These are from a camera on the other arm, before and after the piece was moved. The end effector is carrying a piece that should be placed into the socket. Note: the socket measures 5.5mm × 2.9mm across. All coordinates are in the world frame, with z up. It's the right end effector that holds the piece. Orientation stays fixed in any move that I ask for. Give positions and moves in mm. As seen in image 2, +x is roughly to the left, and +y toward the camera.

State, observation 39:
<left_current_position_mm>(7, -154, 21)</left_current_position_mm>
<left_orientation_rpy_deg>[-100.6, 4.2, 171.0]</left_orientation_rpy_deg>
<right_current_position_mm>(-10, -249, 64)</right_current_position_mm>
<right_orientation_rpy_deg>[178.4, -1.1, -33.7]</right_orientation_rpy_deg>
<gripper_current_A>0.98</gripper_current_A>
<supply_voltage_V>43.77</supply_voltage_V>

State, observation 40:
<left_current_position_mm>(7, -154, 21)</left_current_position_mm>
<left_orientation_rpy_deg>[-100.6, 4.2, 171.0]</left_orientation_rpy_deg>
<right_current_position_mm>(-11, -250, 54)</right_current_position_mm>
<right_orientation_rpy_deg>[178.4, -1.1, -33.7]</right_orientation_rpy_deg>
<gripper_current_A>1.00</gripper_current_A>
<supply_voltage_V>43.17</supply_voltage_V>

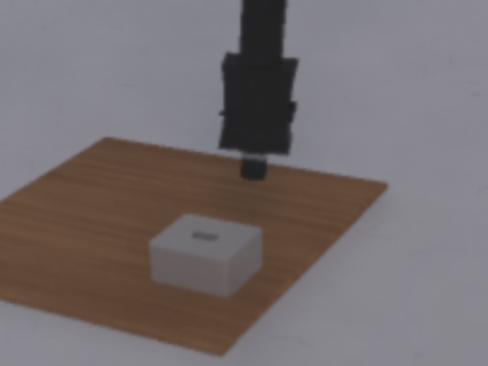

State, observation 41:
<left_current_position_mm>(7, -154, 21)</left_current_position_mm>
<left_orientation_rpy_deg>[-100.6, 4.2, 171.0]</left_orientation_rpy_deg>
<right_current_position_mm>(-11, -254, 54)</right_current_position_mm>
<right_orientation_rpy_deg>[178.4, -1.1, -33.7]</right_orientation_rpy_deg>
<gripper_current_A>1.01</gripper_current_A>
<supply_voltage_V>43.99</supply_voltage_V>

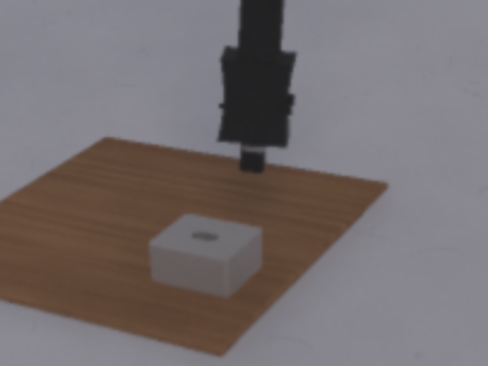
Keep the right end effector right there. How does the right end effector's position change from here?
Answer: (0, 0, 0)
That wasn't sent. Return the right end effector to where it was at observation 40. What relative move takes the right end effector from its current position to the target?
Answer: (0, 4, 0)
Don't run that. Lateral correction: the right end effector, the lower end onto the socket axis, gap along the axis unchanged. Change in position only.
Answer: (11, 12, 0)
